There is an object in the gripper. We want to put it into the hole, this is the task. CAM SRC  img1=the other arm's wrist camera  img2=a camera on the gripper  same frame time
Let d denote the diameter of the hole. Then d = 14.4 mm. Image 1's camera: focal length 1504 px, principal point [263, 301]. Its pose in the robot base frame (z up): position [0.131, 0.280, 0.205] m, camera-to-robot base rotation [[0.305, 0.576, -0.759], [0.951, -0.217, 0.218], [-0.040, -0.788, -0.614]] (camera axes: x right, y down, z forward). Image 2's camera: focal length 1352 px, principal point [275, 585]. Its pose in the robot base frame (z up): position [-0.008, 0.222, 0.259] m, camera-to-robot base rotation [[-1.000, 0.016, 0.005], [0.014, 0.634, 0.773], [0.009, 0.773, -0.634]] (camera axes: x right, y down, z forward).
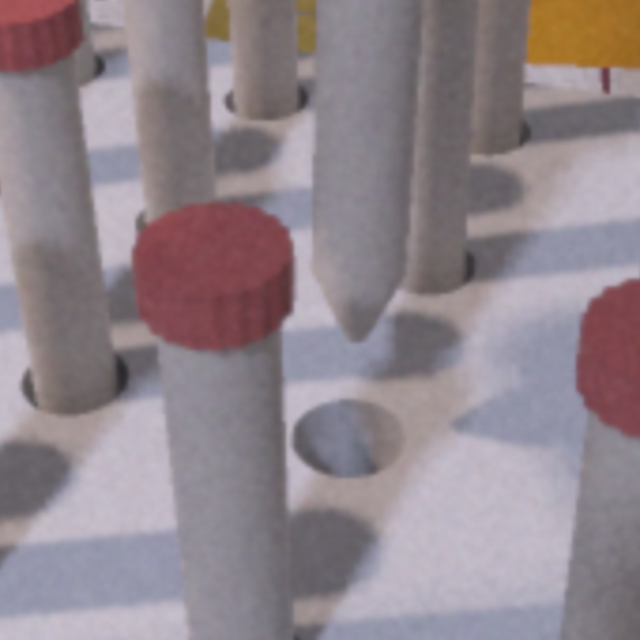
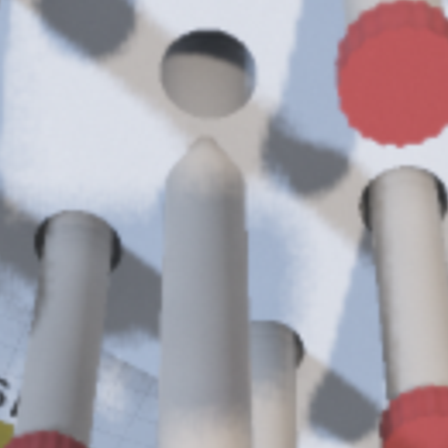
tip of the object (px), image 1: [356, 335]
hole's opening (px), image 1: [348, 437]
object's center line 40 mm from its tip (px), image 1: [369, 26]
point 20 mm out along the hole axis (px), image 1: [347, 312]
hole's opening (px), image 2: [208, 75]
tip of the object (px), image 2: [205, 143]
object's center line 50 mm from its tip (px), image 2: [205, 400]
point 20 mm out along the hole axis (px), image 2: [205, 152]
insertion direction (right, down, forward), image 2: [-0.01, -0.77, 0.63]
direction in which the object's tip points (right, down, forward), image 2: [-0.03, -0.80, 0.60]
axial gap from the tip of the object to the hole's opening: 16.2 mm
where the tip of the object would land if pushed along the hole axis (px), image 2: [208, 81]
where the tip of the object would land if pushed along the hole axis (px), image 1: [356, 436]
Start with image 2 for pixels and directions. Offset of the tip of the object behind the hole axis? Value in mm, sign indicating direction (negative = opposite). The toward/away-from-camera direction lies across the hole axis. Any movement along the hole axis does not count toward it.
+1.0
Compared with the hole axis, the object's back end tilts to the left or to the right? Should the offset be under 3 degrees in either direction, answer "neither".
neither
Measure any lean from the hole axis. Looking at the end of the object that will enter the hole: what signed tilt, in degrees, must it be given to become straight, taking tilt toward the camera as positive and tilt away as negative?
-2°
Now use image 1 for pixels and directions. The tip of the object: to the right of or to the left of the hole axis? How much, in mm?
right, 1.0 mm
